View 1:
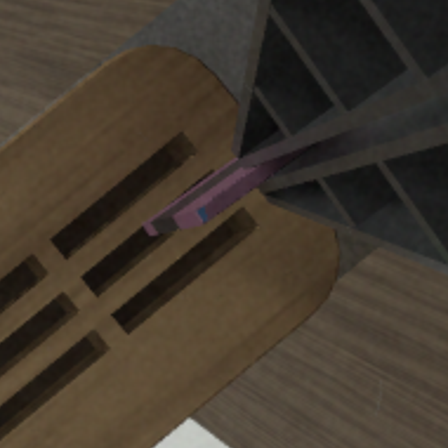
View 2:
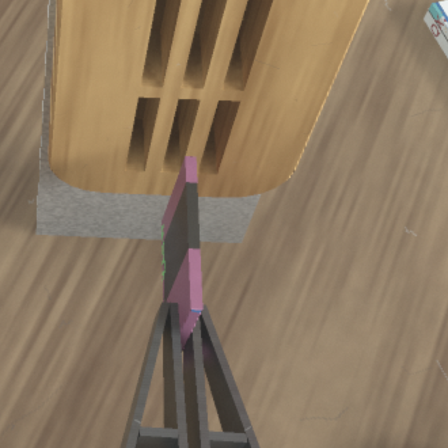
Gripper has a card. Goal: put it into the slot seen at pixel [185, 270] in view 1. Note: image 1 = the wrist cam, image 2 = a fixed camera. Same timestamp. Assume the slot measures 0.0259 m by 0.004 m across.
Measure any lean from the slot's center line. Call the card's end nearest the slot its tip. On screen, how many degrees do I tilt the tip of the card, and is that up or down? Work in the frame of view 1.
2°, down

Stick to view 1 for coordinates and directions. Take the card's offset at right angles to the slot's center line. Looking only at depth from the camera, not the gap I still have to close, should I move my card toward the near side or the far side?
Toward the near side.

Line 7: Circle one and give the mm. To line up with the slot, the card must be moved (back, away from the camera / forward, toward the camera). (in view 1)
Forward, toward the camera, 6.6 mm

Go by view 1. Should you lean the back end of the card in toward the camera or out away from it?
away

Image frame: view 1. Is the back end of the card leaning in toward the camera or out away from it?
toward

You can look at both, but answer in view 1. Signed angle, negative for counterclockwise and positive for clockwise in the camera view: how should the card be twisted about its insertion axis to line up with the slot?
-4°

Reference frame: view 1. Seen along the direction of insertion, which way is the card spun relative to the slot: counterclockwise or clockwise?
It's spun clockwise.
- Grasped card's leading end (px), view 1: (212, 182)
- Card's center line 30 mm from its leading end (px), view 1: (275, 161)
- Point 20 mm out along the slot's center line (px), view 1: (222, 261)
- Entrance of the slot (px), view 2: (141, 136)
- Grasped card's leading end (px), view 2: (178, 189)
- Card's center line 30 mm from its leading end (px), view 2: (182, 329)
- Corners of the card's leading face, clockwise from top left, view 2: (185, 155), (196, 156), (171, 221), (161, 220)
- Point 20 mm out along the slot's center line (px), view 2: (144, 228)
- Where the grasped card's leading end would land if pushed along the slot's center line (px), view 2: (176, 165)
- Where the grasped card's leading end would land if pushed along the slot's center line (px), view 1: (202, 187)
